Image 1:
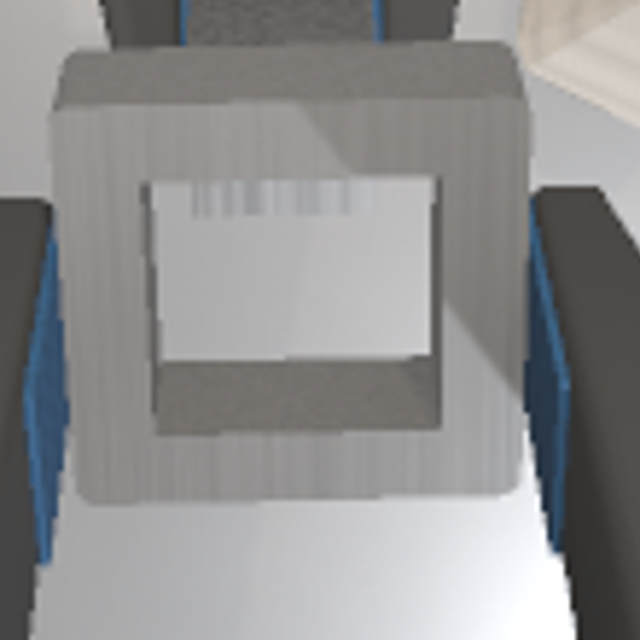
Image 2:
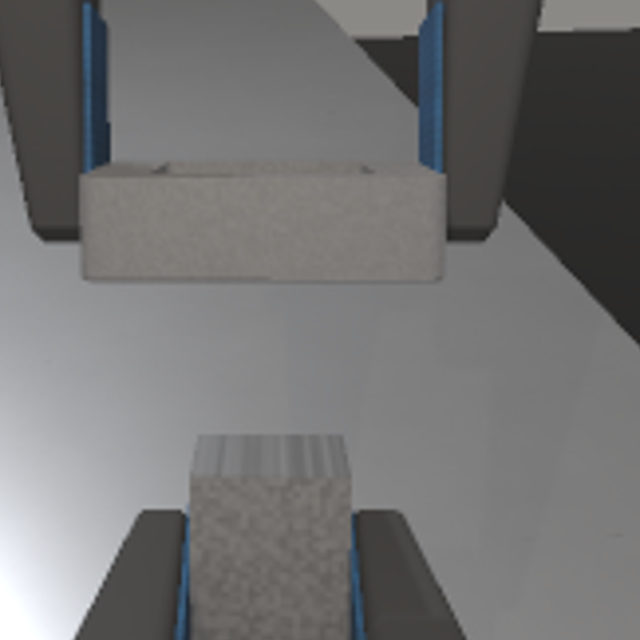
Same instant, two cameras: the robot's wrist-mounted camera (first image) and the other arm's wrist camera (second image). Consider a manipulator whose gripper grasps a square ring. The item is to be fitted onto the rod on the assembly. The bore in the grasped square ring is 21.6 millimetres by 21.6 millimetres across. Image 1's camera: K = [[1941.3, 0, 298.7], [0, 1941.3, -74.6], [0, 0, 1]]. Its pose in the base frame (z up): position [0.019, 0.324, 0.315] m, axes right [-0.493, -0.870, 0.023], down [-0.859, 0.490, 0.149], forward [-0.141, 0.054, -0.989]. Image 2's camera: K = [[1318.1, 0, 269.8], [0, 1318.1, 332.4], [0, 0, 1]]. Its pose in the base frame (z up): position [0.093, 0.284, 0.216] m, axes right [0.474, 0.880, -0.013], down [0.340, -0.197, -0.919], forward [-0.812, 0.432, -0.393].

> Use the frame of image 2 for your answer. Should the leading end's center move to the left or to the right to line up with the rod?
Right
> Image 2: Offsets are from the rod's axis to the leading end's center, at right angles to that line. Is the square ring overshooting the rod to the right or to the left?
left
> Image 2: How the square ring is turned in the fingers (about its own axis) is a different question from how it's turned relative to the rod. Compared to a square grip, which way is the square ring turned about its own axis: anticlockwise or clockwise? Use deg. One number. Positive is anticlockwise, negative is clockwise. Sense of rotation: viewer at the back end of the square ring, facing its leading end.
0
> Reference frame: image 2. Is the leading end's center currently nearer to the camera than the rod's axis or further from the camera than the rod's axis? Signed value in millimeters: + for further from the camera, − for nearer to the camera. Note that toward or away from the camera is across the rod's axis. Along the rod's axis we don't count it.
-1.8
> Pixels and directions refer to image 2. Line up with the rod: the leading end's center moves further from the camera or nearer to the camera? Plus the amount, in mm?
Further, 1.8 mm
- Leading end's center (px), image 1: [293, 241]
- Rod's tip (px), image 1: [282, 132]
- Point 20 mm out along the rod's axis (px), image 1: [284, 250]
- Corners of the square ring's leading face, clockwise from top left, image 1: [60, 48], [516, 38], [506, 419], [87, 428]
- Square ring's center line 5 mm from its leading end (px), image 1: [293, 275]
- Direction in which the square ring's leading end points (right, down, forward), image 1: [-0.01, -0.37, 0.93]
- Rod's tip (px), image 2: [270, 454]
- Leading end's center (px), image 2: [263, 260]
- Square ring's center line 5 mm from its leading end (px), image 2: [263, 212]
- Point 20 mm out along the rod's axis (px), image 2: [270, 273]
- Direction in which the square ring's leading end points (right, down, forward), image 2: [0.00, 0.98, 0.18]
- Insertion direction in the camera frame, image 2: [0.00, 0.98, 0.18]
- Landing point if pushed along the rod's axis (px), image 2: [263, 459]
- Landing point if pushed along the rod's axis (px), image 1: [290, 114]
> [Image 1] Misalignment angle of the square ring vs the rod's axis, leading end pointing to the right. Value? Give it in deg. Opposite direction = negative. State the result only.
0
